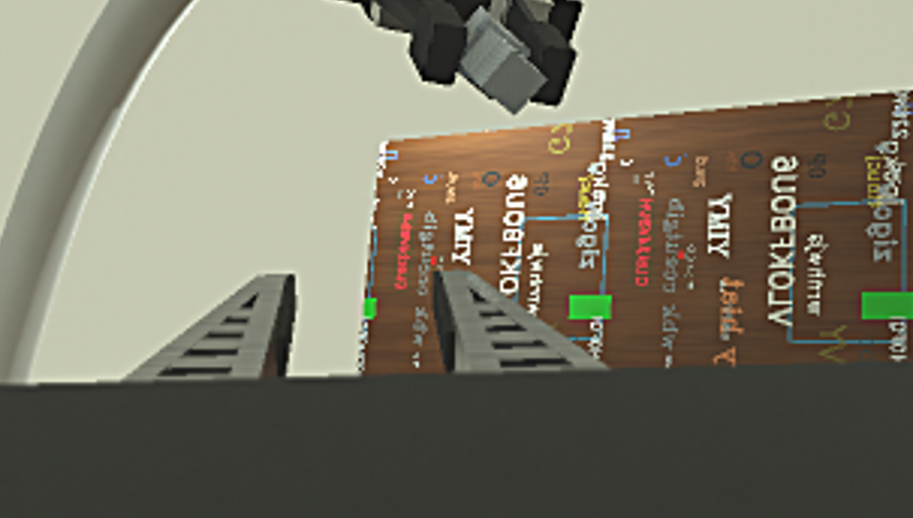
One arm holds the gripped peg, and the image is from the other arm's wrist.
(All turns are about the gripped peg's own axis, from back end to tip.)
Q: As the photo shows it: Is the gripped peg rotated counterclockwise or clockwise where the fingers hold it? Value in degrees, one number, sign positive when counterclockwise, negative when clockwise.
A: -27

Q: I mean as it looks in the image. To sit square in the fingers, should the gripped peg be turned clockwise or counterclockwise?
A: Counterclockwise
